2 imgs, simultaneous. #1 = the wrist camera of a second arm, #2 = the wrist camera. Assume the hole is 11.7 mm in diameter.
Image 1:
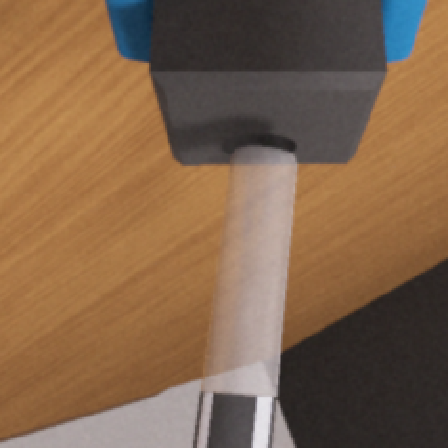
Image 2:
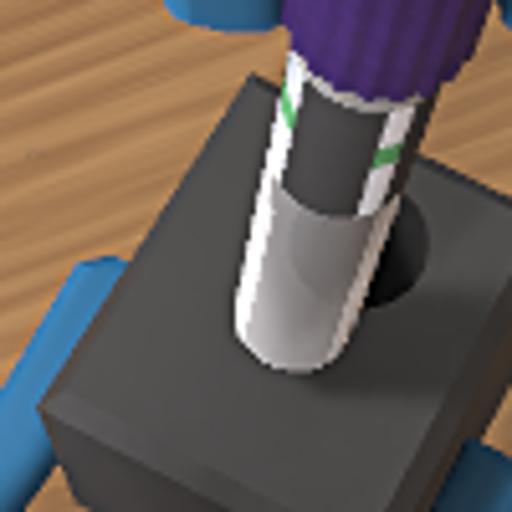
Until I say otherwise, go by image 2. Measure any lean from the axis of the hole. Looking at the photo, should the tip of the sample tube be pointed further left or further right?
It should be pointed further right.
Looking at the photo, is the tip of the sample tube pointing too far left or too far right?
It's pointing too far left.
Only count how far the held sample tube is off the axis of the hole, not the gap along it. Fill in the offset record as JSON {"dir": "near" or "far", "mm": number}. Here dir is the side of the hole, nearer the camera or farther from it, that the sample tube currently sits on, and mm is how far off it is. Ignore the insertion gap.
{"dir": "near", "mm": 8}
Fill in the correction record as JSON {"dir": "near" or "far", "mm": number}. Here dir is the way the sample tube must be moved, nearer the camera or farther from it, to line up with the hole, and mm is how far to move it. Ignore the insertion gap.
{"dir": "far", "mm": 8}
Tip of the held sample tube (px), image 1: (264, 154)
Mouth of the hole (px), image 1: (259, 147)
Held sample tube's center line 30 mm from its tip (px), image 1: (239, 388)
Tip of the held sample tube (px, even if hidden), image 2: (293, 318)
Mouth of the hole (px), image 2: (359, 242)
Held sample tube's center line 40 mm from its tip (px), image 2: (360, 87)
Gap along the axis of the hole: 5 mm
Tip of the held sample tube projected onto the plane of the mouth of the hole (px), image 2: (294, 338)
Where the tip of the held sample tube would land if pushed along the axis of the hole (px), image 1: (264, 124)
